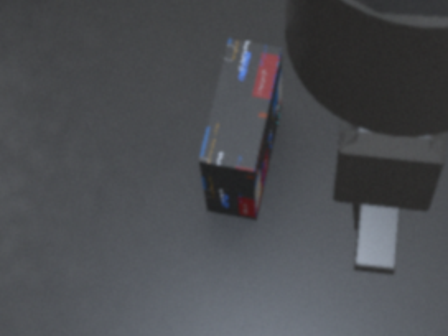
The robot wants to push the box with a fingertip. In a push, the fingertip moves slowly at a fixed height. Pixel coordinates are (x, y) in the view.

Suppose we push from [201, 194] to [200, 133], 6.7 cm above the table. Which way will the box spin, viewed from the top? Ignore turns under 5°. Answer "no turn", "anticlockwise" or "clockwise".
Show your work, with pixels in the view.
In the view, it goes mostly up.
The center of mass is at [243, 132]. Projected to the push's height, it's at [241, 107].
The push's line passes left of the center of mass.
Pushing up, left of the center of mass, turns it clockwise.
Answer: clockwise
